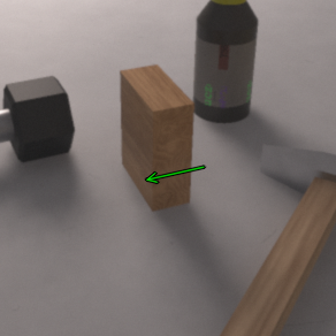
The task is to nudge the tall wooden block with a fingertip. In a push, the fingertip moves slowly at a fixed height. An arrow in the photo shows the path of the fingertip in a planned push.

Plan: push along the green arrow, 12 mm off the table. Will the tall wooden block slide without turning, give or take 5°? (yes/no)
no
